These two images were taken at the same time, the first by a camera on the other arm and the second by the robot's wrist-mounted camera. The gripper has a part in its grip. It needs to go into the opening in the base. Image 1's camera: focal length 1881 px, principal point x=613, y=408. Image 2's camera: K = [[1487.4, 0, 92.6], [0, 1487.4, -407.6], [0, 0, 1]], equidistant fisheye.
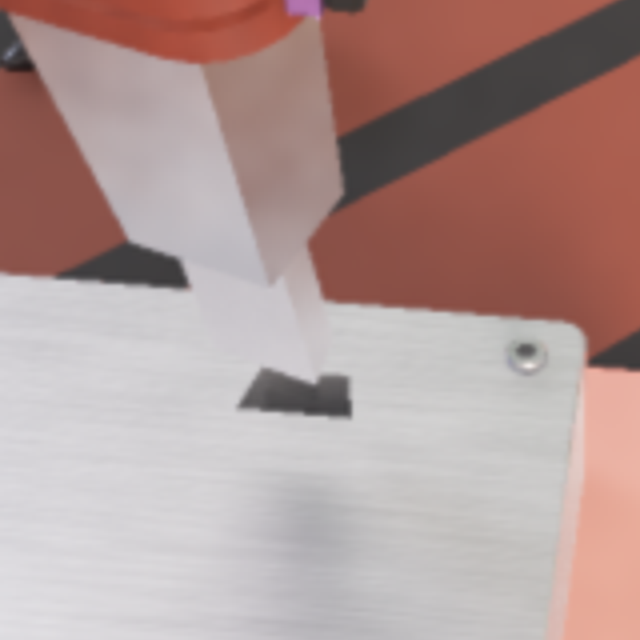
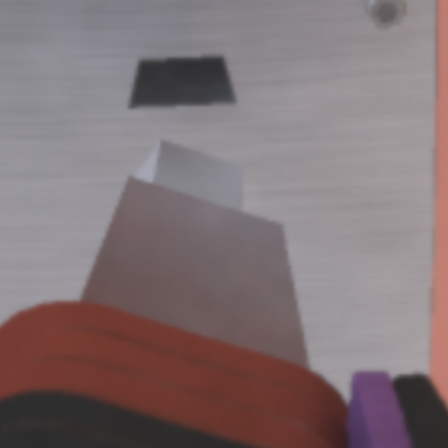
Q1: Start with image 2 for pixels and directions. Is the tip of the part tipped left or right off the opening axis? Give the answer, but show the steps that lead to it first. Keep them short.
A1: Tip at x=194, y=173
30 mm back along its center line: x=172, y=336
If it were straight, that would be at x=208, y=321
The difference has a component of 37.5 px left
At about 13.34 px/mm, that's 37.5 / 13.34 = 2.8 mm
Its tail end leans asin(2.8 / 30) = 5° that way, so its tip points right
=> right

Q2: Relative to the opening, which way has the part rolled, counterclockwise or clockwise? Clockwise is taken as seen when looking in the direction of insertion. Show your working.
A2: Across its tip, its midline runs from x=144, y=157 to x=243, y=189
Matched to the opening, that would run from x=142, y=173 to x=246, y=172
So it's rolled about 21° clockwise
=> clockwise

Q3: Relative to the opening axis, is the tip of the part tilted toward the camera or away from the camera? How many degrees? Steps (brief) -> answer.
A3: Tip at x=194, y=173
30 mm back along its center line: x=172, y=336
If it were straight, that would be at x=208, y=321
The difference has a component of 12.6 px away from the camera
At about 11.24 px/mm, that's 12.6 / 11.24 = 1.1 mm
Its tail end leans asin(1.1 / 30) = 2° that way, so its tip points toward the camera
=> toward, 2°

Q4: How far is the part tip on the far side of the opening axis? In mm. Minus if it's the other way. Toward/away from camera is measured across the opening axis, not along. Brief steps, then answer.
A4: Image 2: tip at x=194, y=173, opening at x=182, y=82
Image 1: tip at x=280, y=347, opening at x=299, y=392
Let g be the gap along the axis, d the offset away from image 2's camera, and s the offset to the right in image 2
s ≈ 0.3 mm
In image 2 it looks 8.9 mm out along the axis: 0.33 g + 0.95 d = 8.9
In image 1 it looks 4.2 mm out along the axis: 0.65 g - 0.73 d - 0.19 s = 4.2
Solving: g = 12.3 mm, d = 5.1 mm
=> +5.1

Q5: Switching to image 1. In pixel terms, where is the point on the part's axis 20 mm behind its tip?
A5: x=227, y=187

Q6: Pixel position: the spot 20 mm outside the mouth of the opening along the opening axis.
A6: x=275, y=243

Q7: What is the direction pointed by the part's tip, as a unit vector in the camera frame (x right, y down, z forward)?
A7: [0.07, 0.61, 0.79]

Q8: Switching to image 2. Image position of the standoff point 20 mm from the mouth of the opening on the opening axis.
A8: x=188, y=154

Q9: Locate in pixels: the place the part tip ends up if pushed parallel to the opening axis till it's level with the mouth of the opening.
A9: x=189, y=128

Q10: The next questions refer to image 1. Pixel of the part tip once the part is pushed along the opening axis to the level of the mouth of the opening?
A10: x=295, y=435

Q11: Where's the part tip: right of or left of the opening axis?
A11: left

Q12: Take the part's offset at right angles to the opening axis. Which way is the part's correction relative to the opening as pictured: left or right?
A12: Right

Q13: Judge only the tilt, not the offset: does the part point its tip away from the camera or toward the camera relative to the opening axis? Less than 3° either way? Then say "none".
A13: none
